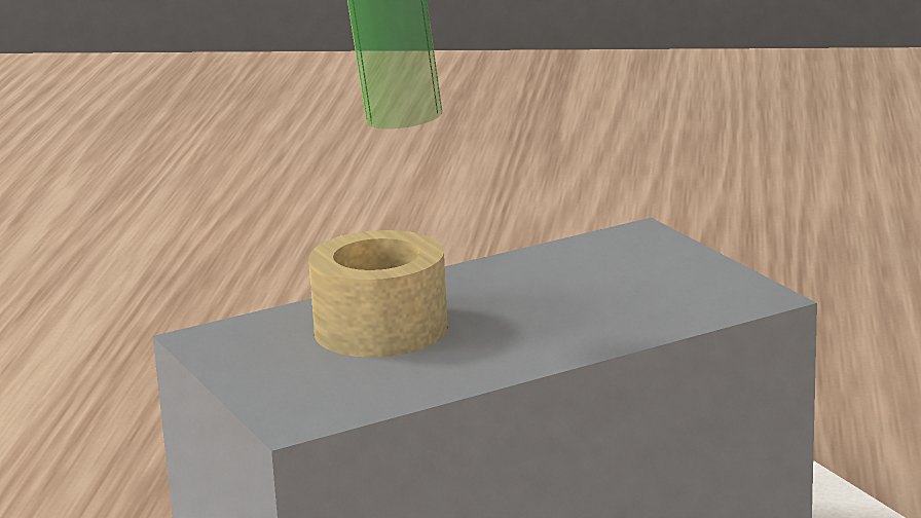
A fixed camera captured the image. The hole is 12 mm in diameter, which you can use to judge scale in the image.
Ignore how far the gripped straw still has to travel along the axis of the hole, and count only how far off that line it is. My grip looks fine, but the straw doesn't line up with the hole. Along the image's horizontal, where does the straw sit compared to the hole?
To the right of it.
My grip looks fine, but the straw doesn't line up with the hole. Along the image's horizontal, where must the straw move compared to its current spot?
To the left of it.
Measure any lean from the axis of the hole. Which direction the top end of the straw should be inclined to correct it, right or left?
It should be inclined to the right.
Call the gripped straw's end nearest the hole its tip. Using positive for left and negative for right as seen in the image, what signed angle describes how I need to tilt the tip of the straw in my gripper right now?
5°
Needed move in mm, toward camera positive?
-2 mm
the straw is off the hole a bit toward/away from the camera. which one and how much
toward, 2 mm
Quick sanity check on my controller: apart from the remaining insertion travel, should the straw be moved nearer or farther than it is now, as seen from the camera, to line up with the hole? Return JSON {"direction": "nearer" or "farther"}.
{"direction": "farther"}
